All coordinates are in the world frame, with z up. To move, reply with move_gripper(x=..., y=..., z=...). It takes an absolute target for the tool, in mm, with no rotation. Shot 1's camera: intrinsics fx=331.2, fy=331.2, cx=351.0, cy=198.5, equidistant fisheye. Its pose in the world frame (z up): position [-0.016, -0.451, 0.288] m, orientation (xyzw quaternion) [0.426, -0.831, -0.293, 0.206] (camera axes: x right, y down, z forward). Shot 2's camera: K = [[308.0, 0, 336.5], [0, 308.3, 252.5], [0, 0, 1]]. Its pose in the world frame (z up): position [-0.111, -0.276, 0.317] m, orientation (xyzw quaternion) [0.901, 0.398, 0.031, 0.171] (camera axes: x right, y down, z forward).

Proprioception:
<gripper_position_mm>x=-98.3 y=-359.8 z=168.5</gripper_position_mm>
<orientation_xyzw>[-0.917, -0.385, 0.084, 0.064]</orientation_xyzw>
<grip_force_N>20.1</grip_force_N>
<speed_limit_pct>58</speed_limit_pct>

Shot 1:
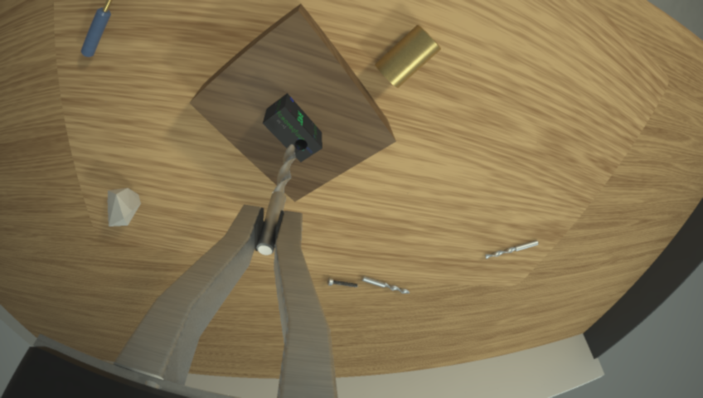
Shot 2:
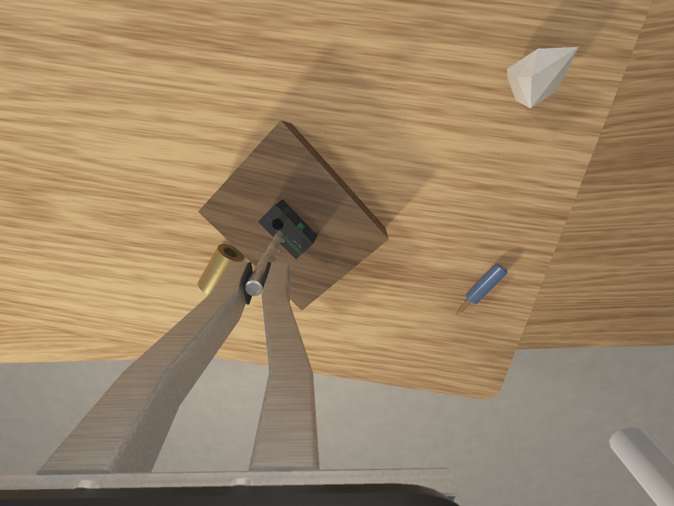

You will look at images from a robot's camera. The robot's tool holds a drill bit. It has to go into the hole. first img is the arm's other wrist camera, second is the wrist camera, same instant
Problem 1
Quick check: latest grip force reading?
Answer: 20.1 N
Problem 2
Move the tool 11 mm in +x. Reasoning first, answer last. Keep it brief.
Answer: Now at x=-98.3 y=-359.8 z=168.5
Move by x=11.0 y=0.0 z=0.0
x: -98.3 + 11.0 = -87.3
y: -359.8 + 0.0 = -359.8
z: 168.5 + 0.0 = 168.5
=> move_gripper(x=-87.3, y=-359.8, z=168.5)
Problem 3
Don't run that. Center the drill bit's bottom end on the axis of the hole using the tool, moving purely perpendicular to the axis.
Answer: move_gripper(x=-106.2, y=-360.5, z=168.5)
